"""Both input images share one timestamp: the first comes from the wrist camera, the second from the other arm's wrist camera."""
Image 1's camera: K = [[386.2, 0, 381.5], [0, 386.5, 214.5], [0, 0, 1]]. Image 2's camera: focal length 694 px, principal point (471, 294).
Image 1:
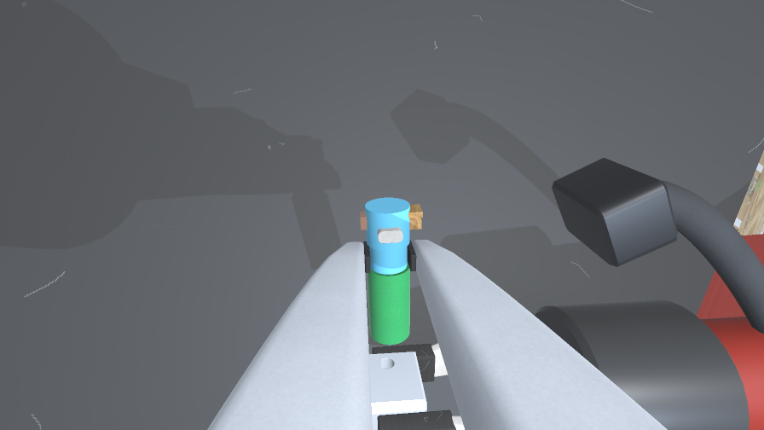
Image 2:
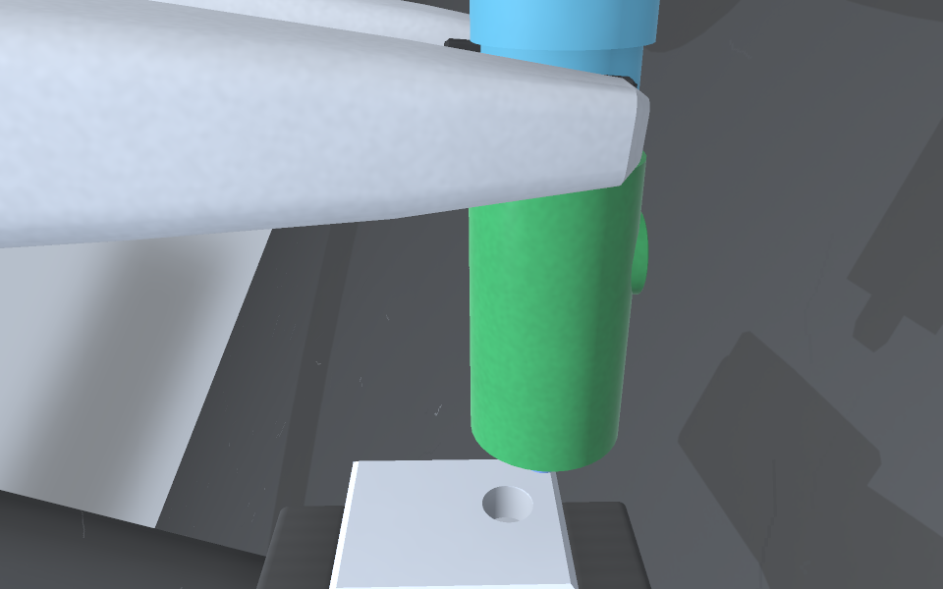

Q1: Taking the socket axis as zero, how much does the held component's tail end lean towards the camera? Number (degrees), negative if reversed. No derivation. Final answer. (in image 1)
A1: 1
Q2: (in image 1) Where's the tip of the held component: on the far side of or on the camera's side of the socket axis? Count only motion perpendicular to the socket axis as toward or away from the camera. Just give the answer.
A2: Far side
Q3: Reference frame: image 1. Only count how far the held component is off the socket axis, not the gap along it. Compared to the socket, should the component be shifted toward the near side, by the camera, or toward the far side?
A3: Toward the near side, 4.0 mm.
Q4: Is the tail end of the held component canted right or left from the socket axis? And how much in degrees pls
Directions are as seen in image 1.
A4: Left, 1 degree
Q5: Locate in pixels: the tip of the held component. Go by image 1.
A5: (389, 341)
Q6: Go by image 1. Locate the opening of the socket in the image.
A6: (386, 363)
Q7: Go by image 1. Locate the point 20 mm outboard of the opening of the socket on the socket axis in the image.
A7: (386, 325)
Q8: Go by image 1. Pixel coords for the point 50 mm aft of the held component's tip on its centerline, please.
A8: (388, 238)
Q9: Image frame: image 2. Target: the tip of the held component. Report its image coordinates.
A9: (542, 461)
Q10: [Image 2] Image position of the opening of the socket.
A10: (507, 503)
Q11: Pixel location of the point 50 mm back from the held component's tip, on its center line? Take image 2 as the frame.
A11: (562, 28)
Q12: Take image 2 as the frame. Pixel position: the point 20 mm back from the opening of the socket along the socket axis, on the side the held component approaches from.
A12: (512, 375)
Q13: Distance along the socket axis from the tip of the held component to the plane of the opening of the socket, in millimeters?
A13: 8.5 mm
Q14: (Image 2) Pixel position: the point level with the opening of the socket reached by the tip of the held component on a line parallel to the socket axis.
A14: (538, 512)
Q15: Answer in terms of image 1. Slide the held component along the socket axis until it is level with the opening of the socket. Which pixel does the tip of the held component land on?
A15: (389, 356)
